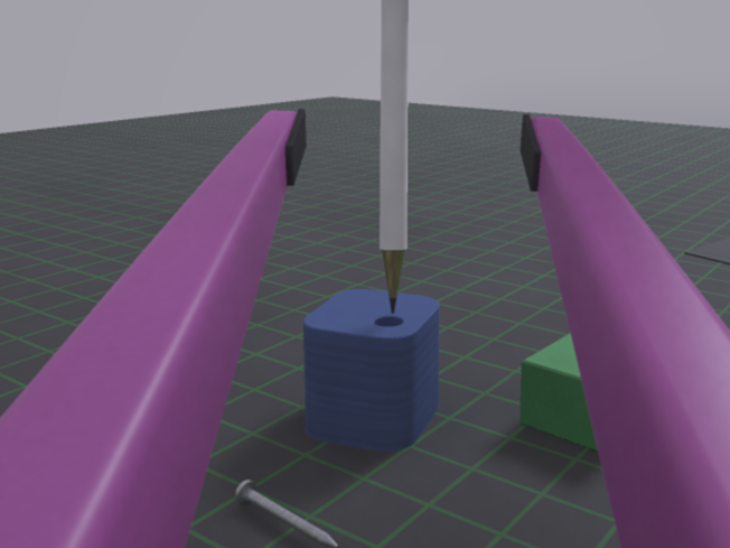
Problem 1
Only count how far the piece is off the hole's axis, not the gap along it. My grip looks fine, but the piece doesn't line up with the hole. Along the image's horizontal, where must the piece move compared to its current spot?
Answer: To the left of it.

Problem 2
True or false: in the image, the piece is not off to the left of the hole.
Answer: True

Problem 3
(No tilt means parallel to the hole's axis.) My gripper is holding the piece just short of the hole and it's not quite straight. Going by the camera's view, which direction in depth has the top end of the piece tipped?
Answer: Away from the camera
